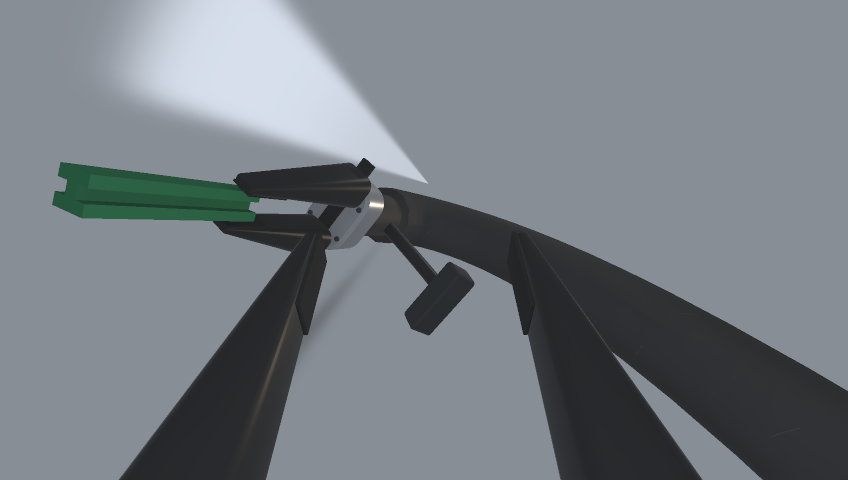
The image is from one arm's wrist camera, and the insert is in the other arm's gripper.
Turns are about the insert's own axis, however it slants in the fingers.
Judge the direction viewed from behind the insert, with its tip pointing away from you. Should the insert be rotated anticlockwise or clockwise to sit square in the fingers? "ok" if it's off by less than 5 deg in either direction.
anticlockwise
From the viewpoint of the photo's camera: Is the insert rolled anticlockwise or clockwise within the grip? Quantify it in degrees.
22.9 deg anticlockwise
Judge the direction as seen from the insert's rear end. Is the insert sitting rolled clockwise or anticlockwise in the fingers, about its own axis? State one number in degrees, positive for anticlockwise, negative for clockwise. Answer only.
-22.9
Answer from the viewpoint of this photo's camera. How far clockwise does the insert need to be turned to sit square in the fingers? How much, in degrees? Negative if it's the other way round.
22.9
